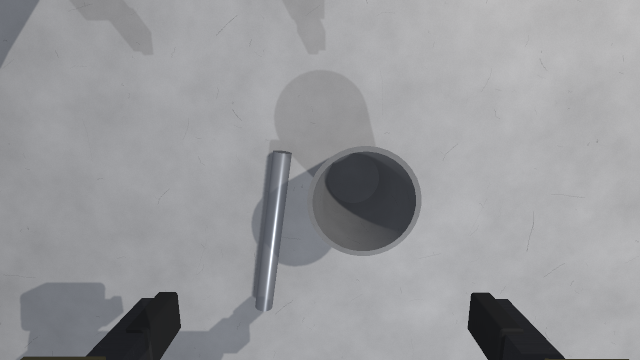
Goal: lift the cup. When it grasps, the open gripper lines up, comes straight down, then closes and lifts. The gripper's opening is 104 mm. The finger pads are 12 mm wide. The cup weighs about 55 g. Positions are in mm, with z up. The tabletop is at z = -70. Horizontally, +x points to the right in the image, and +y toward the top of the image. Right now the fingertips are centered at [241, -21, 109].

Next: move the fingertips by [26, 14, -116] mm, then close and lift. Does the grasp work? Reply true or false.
true
